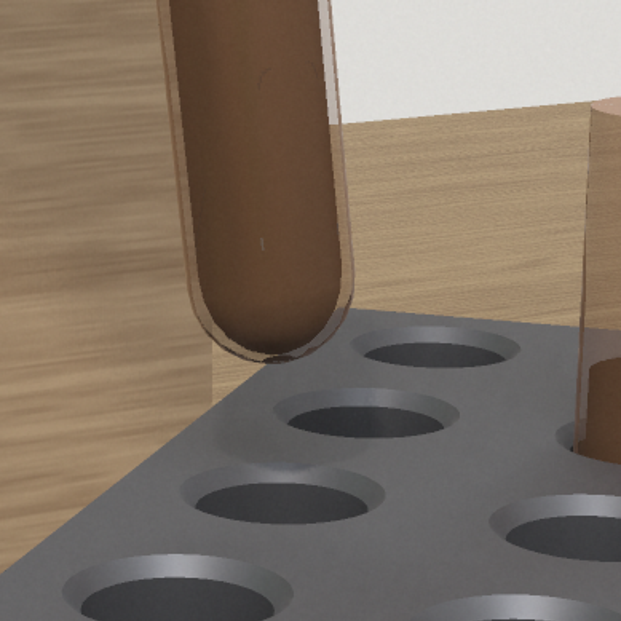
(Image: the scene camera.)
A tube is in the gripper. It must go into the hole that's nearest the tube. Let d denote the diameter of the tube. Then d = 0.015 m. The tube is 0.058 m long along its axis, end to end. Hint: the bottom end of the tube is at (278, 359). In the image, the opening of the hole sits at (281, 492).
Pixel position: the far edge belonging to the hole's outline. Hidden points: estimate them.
(282, 467)

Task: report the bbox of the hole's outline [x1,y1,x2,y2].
[195, 467, 368, 518]

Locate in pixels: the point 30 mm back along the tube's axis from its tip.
(245, 25)

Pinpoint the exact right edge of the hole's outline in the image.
(368, 493)

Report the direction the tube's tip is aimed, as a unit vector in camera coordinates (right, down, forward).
[0.12, 0.95, 0.28]

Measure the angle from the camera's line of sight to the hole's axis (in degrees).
73°

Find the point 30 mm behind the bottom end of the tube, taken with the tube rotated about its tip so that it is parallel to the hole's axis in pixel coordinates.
(284, 23)

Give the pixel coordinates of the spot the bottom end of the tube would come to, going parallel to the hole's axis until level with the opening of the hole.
(276, 485)

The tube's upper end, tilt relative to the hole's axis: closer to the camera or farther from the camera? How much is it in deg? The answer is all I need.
0°

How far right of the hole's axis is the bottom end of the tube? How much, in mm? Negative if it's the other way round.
-0.5

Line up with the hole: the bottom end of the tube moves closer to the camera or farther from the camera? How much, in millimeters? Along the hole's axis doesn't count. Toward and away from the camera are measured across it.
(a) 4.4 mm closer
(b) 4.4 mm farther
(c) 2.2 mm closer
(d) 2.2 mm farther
c

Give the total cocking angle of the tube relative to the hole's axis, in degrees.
6°
